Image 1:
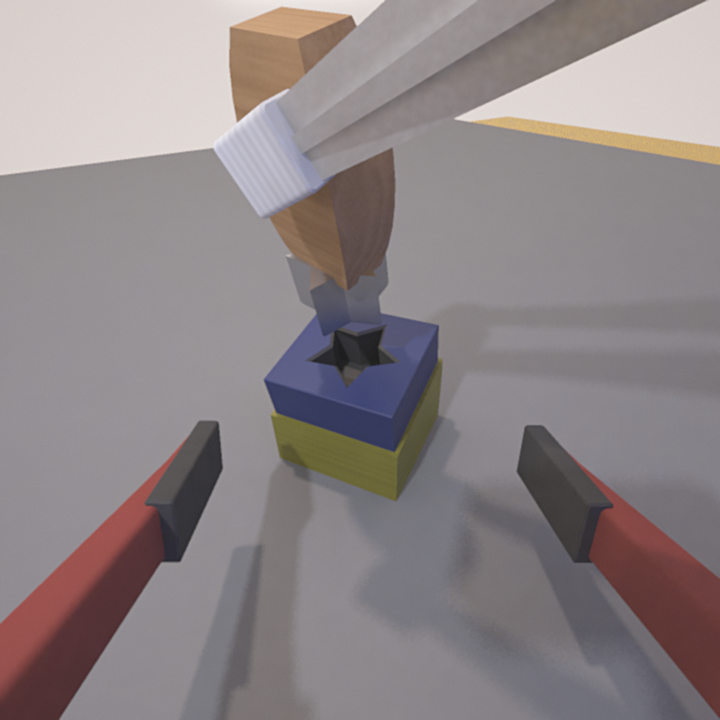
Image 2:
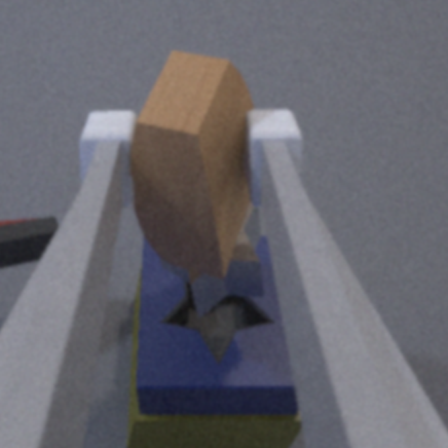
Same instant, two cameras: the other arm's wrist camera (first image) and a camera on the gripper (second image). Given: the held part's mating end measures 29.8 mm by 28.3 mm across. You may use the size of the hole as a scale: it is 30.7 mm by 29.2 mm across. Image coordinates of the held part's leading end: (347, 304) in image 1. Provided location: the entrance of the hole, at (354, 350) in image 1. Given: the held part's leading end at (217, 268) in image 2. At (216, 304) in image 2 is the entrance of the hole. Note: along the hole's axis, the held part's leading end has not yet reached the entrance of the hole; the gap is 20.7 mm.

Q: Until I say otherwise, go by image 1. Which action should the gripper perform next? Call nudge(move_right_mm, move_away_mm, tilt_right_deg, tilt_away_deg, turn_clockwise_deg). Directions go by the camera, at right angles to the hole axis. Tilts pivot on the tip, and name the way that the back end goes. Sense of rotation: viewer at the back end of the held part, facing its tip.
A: nudge(-0.1, 0.1, 2, 6, -20)
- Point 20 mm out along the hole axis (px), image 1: (347, 305)
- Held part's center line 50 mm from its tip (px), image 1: (315, 151)
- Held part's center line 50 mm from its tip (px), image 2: (197, 161)
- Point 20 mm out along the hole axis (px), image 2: (217, 269)
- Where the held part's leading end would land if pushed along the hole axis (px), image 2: (216, 305)
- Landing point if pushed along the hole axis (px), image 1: (354, 350)
